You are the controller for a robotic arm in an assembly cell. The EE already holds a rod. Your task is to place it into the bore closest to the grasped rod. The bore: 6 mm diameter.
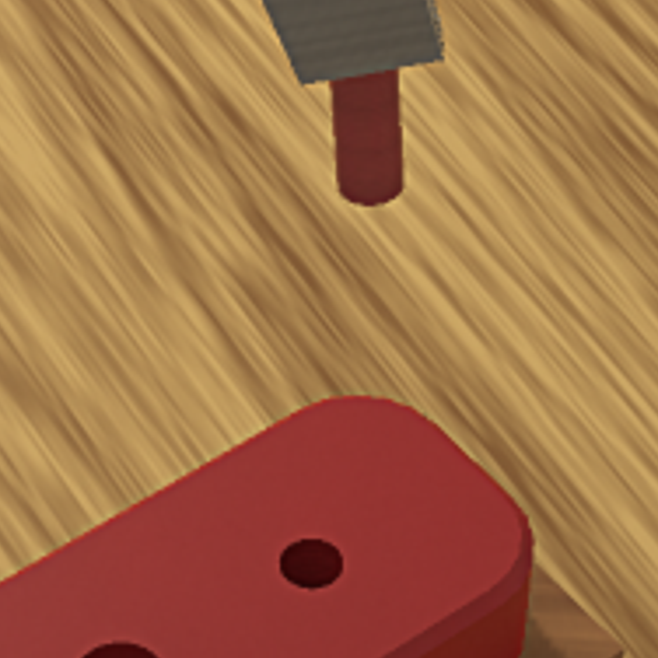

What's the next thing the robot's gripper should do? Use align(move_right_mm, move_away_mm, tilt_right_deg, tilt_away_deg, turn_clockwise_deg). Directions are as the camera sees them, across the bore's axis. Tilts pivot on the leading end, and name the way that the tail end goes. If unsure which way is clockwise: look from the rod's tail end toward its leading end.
align(-3.8, -0.3, 5, -6, 0)
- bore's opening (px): [311, 563]
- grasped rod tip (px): [370, 184]
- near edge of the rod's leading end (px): [369, 206]
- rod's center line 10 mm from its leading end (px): [364, 86]
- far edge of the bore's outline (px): [312, 538]
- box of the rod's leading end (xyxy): [337, 163, 404, 206]
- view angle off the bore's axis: 38°
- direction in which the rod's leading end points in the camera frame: [0.01, 0.73, 0.69]
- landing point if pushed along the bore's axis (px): [352, 562]
